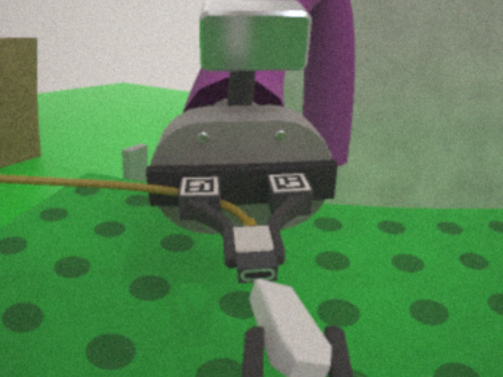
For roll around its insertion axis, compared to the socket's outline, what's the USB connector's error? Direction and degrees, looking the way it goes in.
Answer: Clockwise 22°
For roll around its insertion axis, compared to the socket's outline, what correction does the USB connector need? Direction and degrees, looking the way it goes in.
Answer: Counterclockwise 22°
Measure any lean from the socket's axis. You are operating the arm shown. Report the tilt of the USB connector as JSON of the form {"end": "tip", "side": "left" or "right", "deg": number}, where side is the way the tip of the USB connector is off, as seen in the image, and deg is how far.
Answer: {"end": "tip", "side": "left", "deg": 5}
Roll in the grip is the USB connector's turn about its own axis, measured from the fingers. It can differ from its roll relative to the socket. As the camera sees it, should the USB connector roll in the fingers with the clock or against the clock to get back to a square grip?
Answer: against the clock
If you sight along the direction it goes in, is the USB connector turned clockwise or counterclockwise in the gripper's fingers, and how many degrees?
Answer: Clockwise, 19 degrees
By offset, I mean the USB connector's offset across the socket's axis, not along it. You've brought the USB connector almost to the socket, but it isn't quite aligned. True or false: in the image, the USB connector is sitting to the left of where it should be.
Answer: False
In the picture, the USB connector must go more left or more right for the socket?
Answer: More left
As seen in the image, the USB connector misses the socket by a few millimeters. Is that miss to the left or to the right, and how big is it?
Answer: To the right, 2.0 mm
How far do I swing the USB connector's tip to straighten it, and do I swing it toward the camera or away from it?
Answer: 21°, toward the camera
